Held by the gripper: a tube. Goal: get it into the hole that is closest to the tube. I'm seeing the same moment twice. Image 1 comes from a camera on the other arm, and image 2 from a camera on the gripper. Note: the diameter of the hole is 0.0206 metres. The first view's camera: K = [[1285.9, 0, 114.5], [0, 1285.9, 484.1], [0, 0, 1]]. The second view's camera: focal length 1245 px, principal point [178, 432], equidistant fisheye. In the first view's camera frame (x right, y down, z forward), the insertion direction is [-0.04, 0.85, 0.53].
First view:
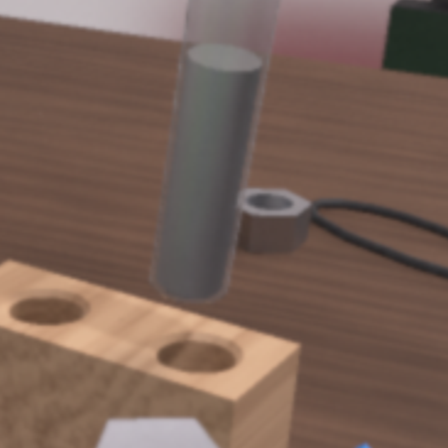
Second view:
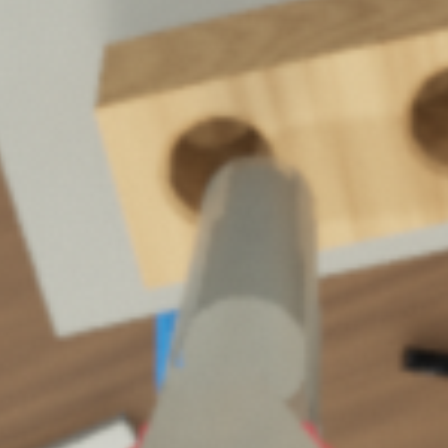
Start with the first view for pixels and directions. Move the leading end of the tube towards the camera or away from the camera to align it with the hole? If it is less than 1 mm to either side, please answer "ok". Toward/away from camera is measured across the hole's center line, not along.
Towards

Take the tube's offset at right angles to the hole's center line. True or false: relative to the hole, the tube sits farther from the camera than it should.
True

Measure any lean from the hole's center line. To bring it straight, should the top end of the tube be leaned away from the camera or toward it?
Lean it 5 degrees away from the camera.

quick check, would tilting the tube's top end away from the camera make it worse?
no

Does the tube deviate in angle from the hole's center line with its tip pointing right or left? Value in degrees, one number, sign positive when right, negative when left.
-4
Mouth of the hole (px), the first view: [196, 352]
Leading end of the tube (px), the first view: [188, 286]
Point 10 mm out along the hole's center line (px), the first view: [199, 316]
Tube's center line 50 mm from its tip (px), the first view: [219, 94]
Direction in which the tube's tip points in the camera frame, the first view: [-0.11, 0.79, 0.61]
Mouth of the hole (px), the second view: [222, 171]
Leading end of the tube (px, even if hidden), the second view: [259, 207]
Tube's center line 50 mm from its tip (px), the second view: [247, 328]
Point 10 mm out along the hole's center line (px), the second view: [225, 190]
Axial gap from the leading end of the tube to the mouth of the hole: 15.7 mm
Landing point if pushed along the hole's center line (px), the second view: [252, 178]
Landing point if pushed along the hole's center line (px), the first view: [183, 343]

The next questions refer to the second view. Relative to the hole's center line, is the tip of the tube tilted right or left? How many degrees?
Right, 6°

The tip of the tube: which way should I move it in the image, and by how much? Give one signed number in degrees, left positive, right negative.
6°
